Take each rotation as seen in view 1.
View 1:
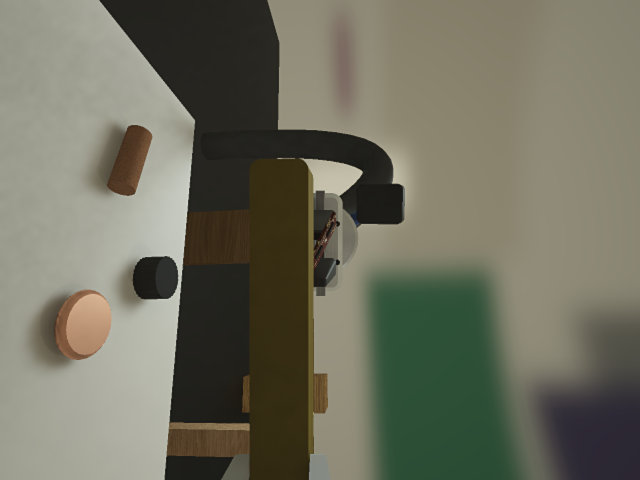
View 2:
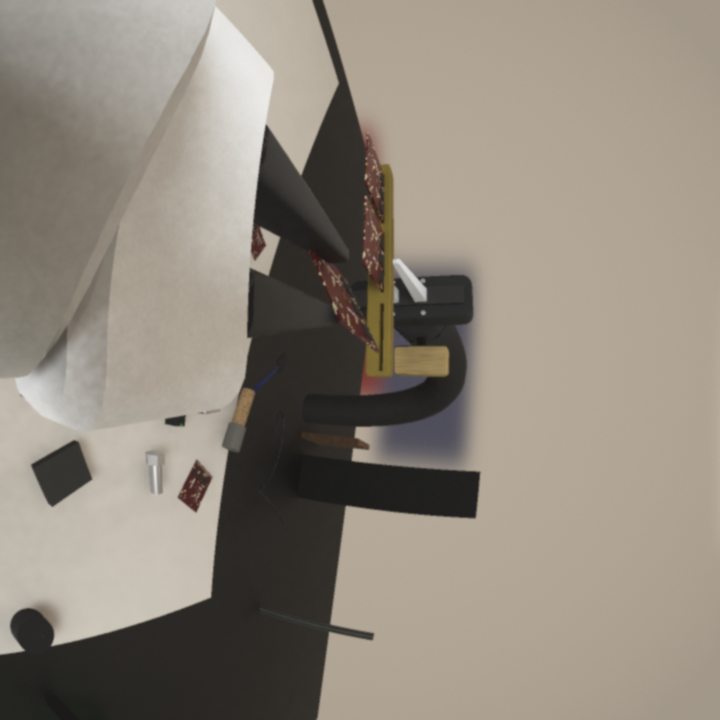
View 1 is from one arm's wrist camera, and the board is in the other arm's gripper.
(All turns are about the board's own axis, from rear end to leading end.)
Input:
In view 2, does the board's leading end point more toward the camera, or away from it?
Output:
Away
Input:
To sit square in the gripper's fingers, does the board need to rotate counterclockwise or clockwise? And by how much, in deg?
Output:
27° counterclockwise
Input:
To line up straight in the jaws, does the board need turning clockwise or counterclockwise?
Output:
Counterclockwise
